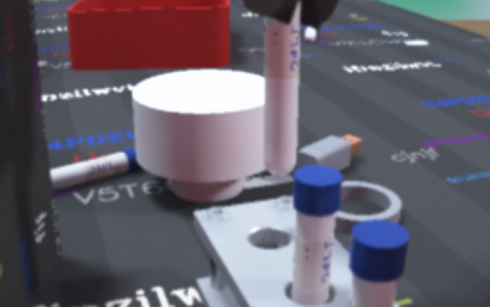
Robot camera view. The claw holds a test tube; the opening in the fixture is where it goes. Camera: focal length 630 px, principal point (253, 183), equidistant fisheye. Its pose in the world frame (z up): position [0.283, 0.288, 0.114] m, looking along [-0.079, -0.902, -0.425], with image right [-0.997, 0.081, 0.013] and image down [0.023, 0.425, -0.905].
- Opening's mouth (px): (269, 237)
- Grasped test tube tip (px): (279, 174)
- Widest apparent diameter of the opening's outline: 43 px
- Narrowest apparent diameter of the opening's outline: 22 px
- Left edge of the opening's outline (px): (247, 236)
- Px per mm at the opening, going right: 3.7
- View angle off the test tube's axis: 71.2 deg
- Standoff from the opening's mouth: 16.6 mm
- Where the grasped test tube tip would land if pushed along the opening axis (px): (277, 229)
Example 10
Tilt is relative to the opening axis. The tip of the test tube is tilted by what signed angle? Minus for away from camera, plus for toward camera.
+5.6°
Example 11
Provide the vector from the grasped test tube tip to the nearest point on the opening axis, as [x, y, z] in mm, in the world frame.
[2.6, 4.4, 0.0]
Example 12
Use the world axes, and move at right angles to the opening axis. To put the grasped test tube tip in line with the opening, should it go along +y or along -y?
+y
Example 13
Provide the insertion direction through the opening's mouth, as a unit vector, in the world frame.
[0.00, 0.00, -1.00]
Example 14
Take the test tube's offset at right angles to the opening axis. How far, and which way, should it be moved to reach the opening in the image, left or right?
2.1 mm left
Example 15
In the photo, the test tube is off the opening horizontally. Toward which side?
The right side
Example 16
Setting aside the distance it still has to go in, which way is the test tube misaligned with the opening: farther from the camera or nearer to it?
Farther
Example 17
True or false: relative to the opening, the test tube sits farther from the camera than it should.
True
